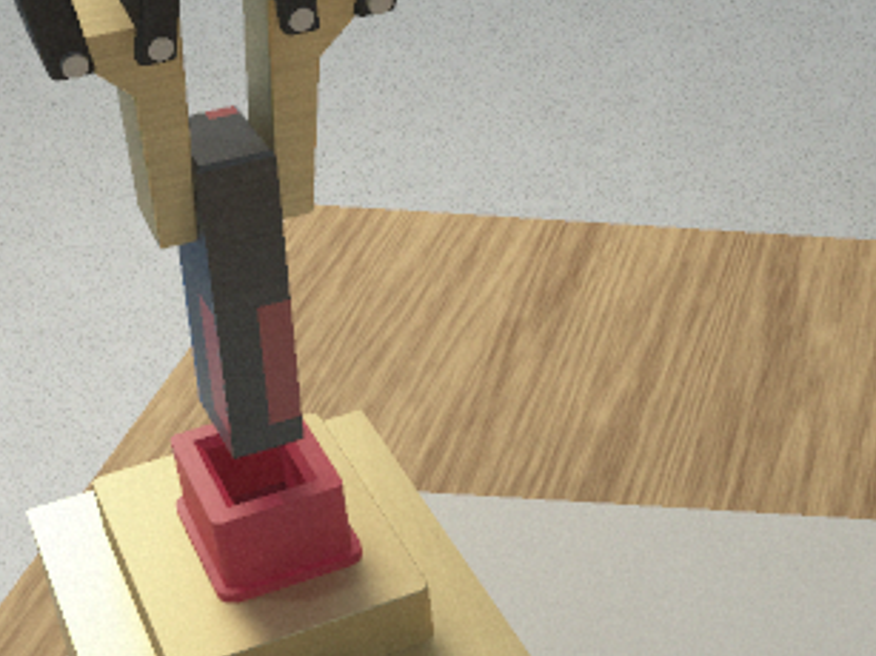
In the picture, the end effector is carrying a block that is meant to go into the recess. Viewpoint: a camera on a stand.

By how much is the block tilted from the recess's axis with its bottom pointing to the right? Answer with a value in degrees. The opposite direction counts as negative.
-3
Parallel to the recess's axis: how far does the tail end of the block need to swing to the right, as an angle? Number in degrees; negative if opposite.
-3
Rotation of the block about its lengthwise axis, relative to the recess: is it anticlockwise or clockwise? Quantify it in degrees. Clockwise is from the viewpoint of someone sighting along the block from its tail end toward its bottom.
anticlockwise, 2°
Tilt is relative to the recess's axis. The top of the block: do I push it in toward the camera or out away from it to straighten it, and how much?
Out away from the camera, 2 degrees
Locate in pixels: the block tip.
[251, 423]
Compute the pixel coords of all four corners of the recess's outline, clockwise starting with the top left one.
[203, 443], [273, 421], [307, 477], [233, 500]
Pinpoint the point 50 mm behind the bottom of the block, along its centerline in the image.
[227, 218]
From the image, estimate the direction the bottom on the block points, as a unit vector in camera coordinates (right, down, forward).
[0.04, 0.80, 0.60]
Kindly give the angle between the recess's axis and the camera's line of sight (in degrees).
55°
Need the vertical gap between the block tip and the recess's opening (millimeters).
10.2 mm
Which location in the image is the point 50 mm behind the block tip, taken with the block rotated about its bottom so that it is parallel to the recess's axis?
[213, 216]
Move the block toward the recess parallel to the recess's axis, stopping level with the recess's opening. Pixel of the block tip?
[258, 461]
